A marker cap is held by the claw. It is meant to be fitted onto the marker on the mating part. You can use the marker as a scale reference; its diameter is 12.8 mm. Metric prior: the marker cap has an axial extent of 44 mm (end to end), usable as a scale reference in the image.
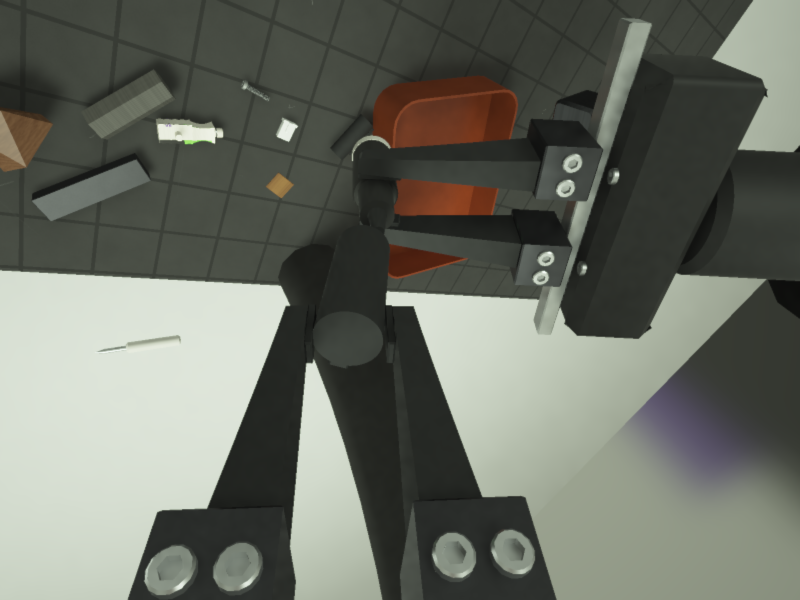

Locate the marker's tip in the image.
(378, 232)

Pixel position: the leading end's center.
(363, 248)

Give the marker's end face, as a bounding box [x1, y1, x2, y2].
[372, 226, 384, 237]

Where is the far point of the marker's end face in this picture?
(378, 237)

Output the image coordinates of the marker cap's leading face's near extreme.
(361, 224)

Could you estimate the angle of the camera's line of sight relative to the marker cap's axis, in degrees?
30

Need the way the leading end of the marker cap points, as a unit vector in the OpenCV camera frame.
[0.02, -0.58, 0.81]

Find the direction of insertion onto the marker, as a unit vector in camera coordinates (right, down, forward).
[-0.08, -0.63, 0.77]

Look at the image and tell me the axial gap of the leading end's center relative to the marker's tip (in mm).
1.3

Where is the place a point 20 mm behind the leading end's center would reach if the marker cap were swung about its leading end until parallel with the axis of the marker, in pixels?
(364, 287)

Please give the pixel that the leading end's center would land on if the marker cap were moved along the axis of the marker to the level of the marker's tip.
(363, 246)

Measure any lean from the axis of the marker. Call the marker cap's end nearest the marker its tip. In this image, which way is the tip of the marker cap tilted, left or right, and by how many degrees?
Right, 6 degrees

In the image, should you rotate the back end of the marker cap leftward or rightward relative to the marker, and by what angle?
Rightward, 6°

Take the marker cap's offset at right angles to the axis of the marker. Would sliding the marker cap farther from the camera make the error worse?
Yes

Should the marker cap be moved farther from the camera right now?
No

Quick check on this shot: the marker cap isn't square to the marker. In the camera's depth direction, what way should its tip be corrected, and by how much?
Toward the camera, 4°

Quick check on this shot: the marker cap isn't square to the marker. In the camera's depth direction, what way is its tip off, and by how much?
Away from the camera, 4°

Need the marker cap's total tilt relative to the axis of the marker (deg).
7
